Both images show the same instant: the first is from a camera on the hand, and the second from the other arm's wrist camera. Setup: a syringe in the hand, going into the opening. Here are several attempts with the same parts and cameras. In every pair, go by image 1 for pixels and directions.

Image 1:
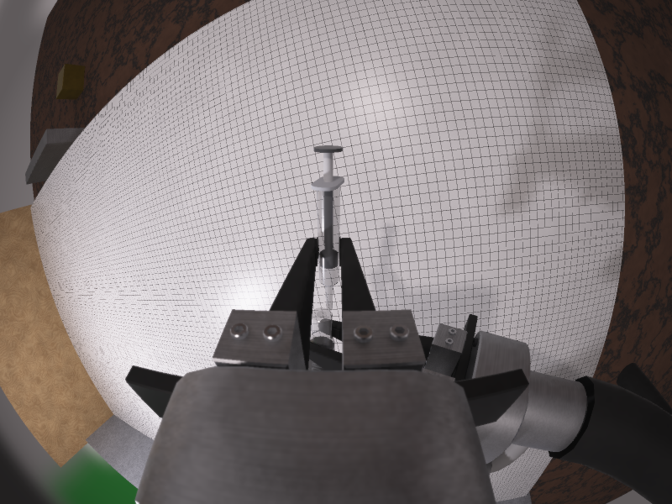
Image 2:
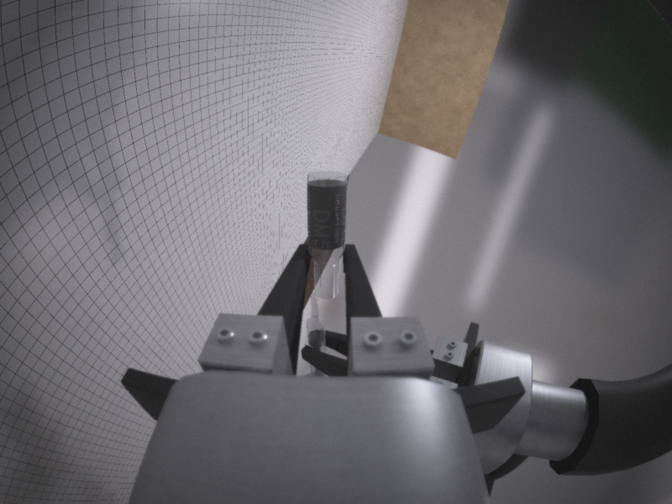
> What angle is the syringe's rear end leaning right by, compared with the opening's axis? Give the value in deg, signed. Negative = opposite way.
-2.5
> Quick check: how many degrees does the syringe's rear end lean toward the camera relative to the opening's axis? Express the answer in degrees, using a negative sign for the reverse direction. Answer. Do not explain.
-0.8

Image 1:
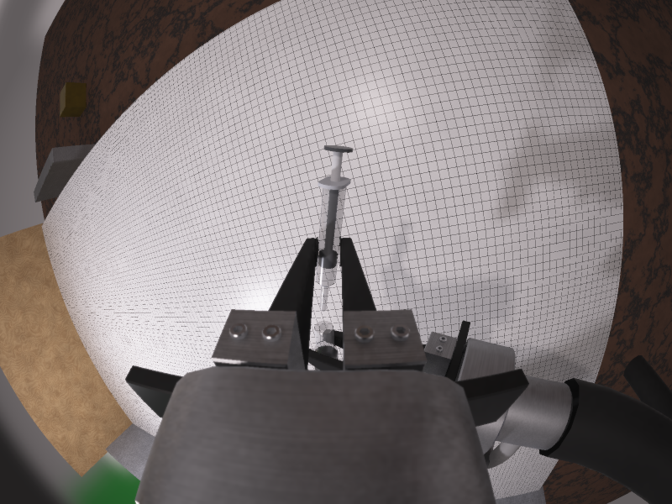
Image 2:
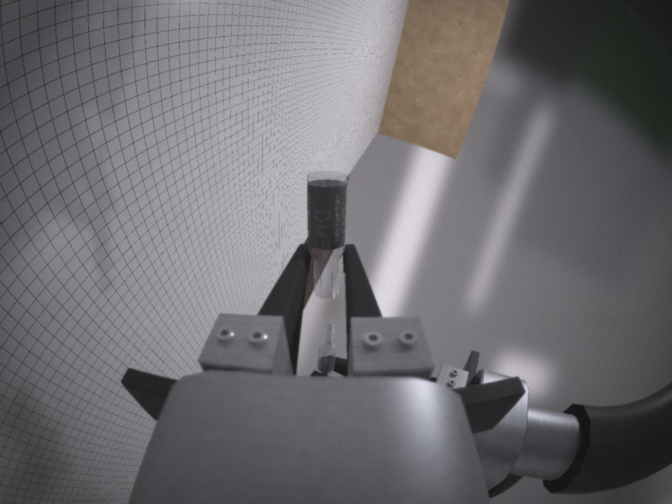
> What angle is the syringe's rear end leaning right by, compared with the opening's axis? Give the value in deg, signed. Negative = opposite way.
6.5
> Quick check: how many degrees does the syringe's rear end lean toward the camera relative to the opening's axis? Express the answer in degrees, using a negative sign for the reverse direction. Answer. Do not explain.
-1.9

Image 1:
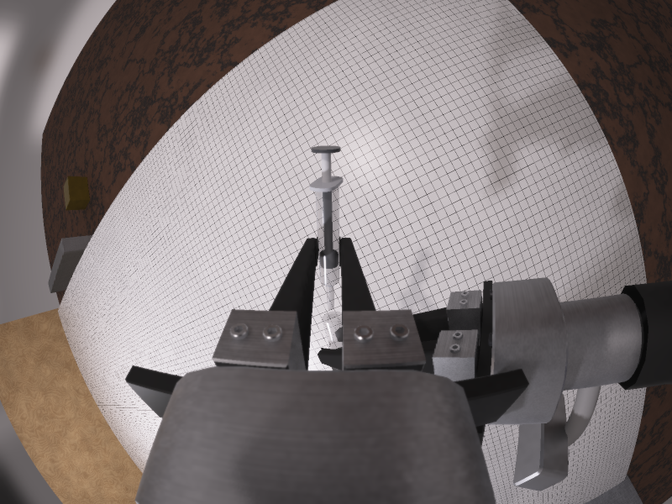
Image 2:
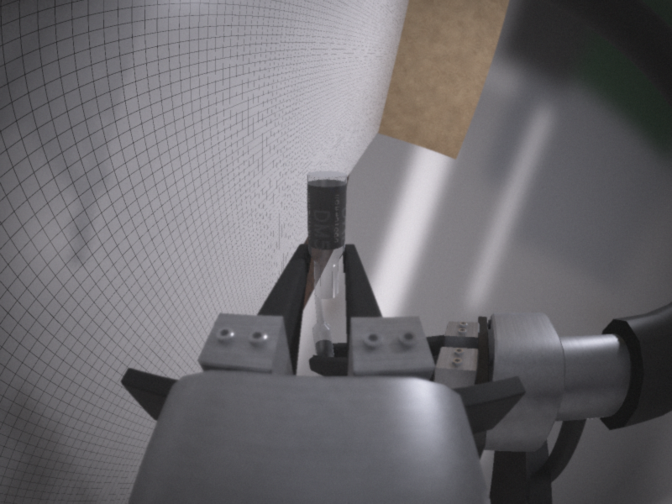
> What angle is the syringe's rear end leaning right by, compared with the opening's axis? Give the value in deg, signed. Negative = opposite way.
9.5
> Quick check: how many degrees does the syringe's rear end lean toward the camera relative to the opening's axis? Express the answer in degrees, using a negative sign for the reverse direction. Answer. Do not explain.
15.7

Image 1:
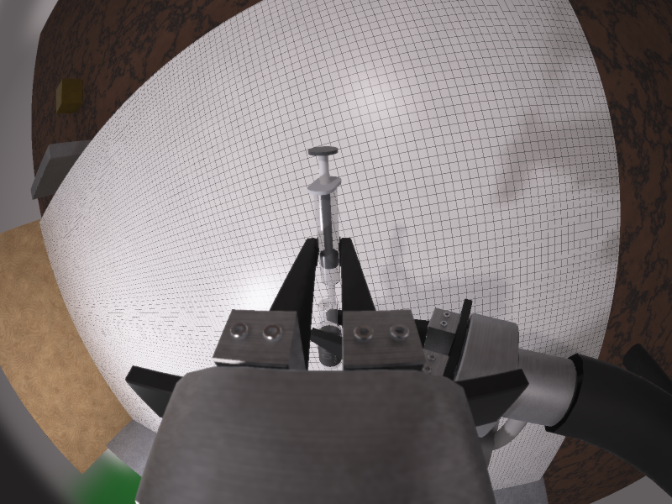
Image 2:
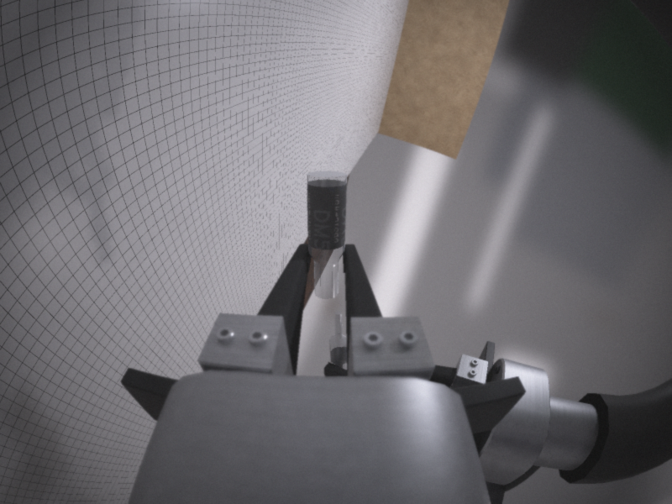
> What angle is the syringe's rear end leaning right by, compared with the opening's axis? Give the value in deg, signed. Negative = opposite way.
-1.5
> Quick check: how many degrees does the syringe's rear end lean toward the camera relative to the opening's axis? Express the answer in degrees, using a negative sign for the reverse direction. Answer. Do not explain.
1.7
